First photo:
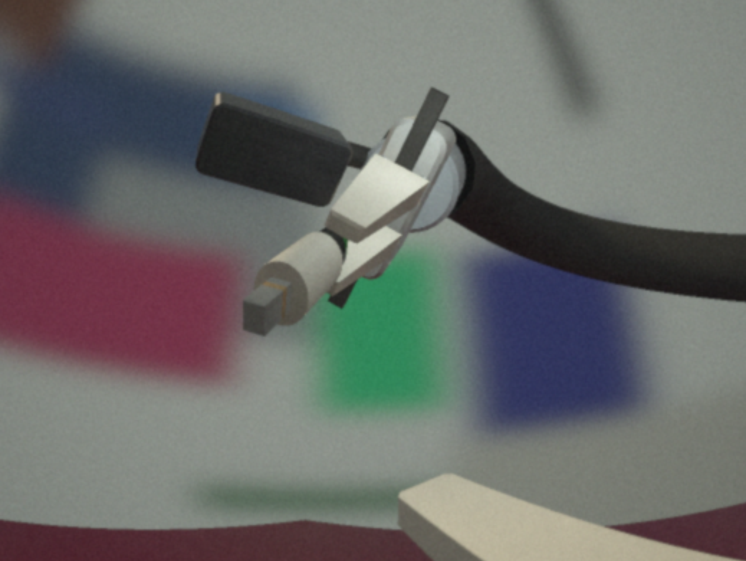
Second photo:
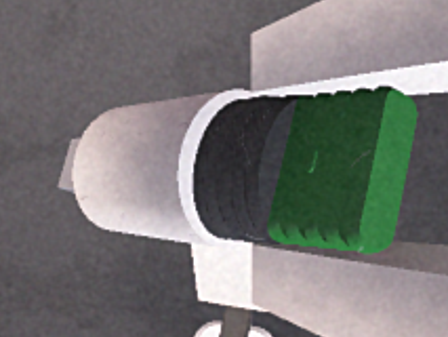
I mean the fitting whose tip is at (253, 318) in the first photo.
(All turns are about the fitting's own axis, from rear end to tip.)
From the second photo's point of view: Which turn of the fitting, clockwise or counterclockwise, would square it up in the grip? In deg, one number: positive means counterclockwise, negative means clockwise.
17.9

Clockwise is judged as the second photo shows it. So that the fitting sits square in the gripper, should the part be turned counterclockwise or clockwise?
Counterclockwise

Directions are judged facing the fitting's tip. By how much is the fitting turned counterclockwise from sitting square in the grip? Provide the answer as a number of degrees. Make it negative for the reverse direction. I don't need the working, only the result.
17.9
